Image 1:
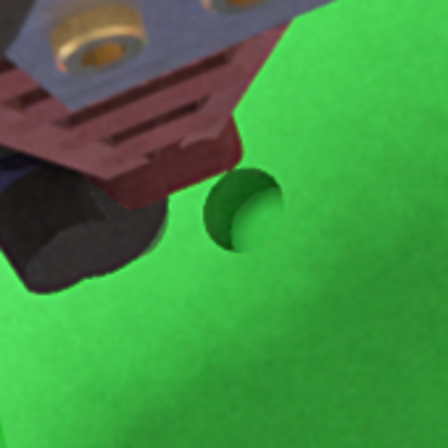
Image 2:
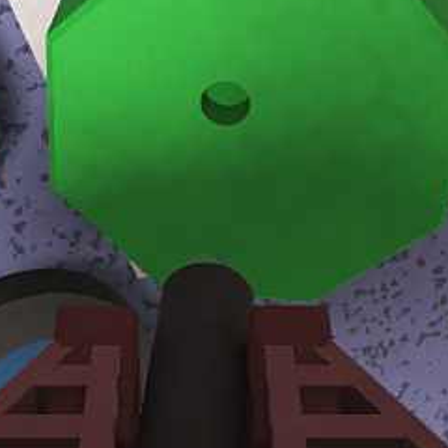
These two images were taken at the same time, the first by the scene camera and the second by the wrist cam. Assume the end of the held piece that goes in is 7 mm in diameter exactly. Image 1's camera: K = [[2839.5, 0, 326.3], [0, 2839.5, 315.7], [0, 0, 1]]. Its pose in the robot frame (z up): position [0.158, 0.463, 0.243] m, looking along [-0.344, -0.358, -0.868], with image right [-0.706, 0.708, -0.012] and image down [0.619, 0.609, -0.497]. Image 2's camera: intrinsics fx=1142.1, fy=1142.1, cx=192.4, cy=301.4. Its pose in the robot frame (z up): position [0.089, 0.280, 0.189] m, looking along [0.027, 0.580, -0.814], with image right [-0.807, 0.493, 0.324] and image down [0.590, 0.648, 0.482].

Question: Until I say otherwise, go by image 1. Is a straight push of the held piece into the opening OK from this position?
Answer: No. Shift the held piece 3.1 mm left and 9.5 mm toward the top of the picture. Then push it straight in.
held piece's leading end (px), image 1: (129, 220)
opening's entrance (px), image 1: (243, 209)
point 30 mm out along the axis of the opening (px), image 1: (91, 103)
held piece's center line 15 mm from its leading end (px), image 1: (40, 163)
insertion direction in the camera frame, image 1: [0.37, 0.24, 0.90]
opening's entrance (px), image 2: (225, 103)
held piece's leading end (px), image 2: (211, 271)
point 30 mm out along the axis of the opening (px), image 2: (210, 215)
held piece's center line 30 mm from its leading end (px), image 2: (192, 425)
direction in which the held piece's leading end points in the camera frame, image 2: [0.09, -0.63, 0.77]
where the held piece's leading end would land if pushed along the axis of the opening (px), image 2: (224, 159)
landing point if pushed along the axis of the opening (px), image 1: (275, 311)
